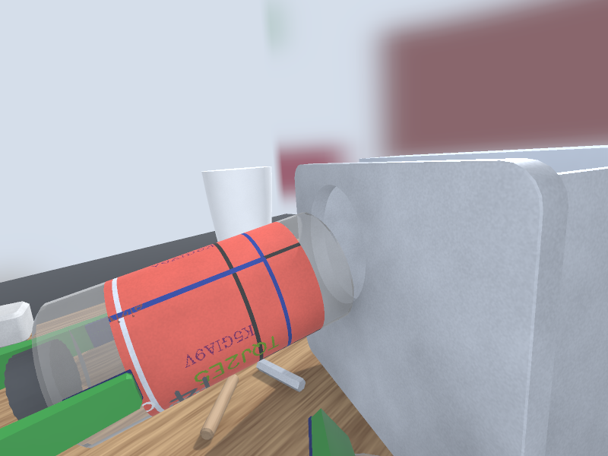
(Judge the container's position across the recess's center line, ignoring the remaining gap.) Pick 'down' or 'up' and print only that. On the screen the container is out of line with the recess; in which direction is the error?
down
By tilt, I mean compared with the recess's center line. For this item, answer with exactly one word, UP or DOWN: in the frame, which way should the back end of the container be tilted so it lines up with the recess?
UP
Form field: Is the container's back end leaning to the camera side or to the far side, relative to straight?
The back end leans 2° to the camera side.
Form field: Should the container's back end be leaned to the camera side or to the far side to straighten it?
The back end should be leaned 2° to the far side.
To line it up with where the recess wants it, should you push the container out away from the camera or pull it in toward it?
Pull in
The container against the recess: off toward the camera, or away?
away
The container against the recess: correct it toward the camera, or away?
toward the camera
